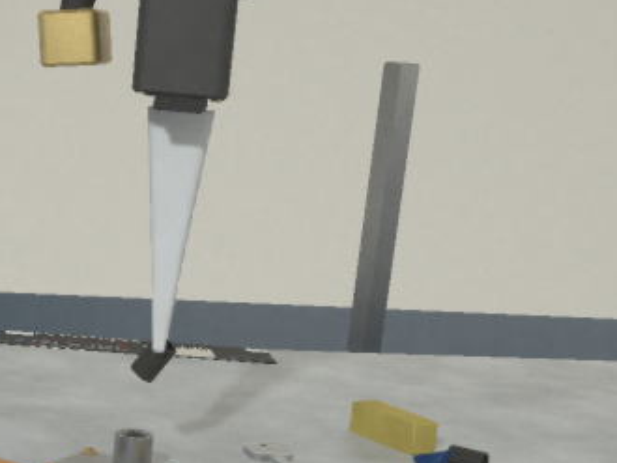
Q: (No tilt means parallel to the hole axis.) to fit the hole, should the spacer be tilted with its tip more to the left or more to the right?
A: right

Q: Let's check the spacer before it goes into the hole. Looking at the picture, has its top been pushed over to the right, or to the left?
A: Right

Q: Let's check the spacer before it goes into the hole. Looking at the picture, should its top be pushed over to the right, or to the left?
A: Left

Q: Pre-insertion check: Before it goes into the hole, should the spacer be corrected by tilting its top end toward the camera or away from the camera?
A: Its top end should be tilted 13.1° away from the camera.

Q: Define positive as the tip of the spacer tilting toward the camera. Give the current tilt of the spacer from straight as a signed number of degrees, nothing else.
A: -13.1

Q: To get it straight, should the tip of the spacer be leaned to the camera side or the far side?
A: Lean it 13.1° to the camera side.
